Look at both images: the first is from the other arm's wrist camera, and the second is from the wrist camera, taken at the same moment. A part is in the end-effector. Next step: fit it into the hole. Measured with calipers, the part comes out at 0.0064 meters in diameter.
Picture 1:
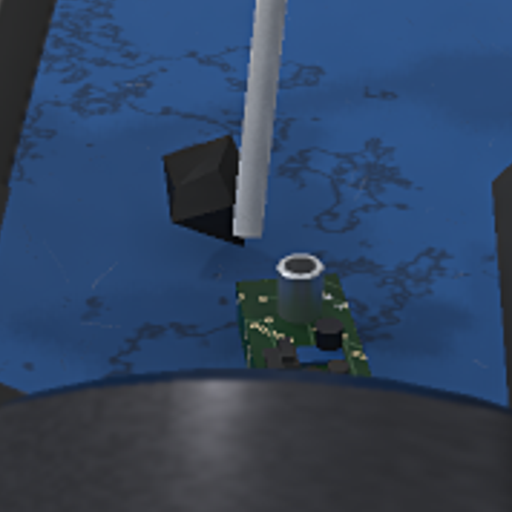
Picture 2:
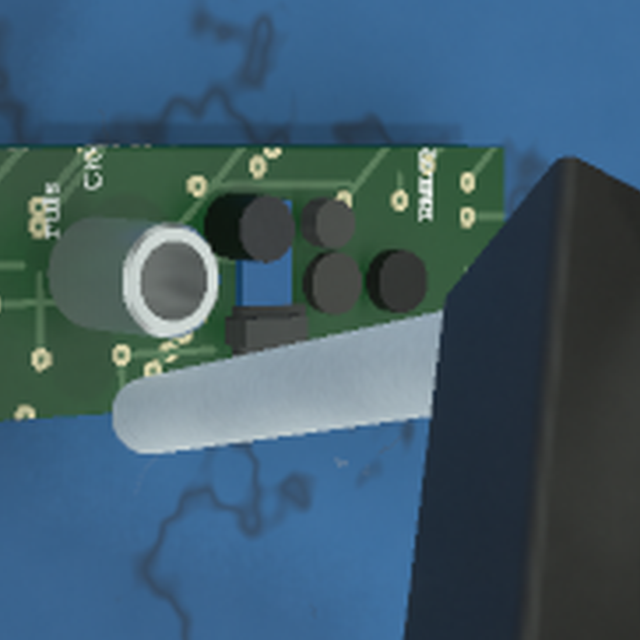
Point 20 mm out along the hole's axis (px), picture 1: (301, 183)
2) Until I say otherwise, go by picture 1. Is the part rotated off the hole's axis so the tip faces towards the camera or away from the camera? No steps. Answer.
Towards
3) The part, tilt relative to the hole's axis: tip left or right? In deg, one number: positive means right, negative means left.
-6
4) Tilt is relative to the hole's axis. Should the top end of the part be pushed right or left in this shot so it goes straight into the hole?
Left.
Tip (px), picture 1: (247, 234)
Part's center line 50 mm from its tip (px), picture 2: (339, 381)
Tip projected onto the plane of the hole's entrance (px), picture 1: (247, 254)
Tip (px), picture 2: (149, 415)
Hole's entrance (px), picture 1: (300, 265)
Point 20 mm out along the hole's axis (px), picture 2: (316, 296)
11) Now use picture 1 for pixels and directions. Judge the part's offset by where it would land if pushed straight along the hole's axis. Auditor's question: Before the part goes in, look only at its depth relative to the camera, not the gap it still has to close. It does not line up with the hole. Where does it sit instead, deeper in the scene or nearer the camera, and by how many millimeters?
Deeper in the scene, 4.5 mm
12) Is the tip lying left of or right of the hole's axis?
Left
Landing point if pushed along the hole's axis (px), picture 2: (115, 410)
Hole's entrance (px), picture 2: (174, 281)
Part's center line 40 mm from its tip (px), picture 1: (266, 48)
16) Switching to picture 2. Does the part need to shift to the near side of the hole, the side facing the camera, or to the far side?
far
